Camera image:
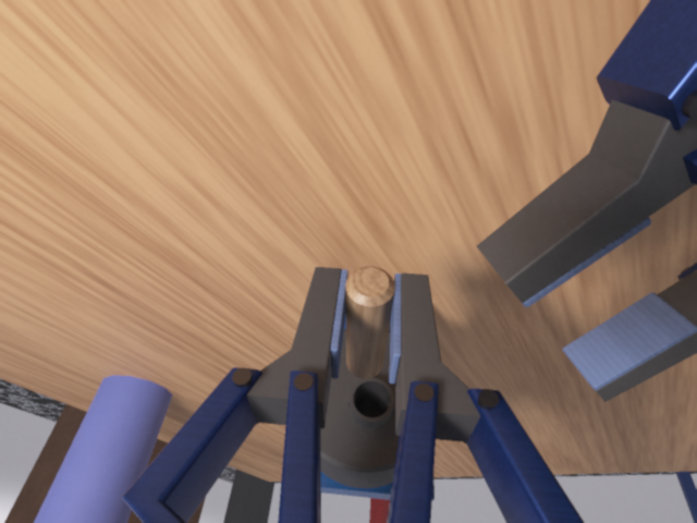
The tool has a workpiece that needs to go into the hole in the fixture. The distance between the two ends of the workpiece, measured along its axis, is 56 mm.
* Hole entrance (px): (371, 399)
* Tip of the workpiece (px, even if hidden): (364, 363)
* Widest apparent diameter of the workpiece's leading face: 27 px
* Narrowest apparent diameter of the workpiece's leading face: 25 px
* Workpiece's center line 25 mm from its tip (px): (367, 332)
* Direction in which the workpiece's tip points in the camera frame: [0.00, 0.63, 0.78]
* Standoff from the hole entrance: 30.0 mm
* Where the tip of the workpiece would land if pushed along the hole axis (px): (362, 391)

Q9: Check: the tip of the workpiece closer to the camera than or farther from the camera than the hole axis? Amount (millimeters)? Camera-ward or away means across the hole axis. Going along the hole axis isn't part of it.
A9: 2.8 mm farther

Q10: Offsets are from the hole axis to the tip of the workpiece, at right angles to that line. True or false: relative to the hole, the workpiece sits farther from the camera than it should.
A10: True

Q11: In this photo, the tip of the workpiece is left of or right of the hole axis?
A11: Left

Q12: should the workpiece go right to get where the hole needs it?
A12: yes
